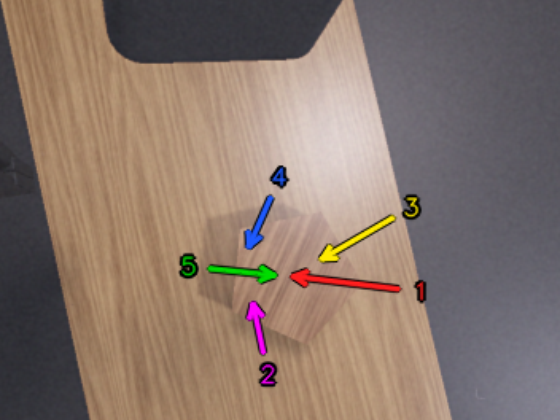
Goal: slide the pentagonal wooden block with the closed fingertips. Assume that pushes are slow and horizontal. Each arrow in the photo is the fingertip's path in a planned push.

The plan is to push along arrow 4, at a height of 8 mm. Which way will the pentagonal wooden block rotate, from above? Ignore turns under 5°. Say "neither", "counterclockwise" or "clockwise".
counterclockwise

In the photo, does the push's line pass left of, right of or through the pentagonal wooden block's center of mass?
Left of it

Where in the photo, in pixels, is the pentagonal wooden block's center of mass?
(292, 276)

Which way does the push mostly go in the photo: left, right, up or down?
down

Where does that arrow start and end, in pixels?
From (270, 198) to (249, 246)
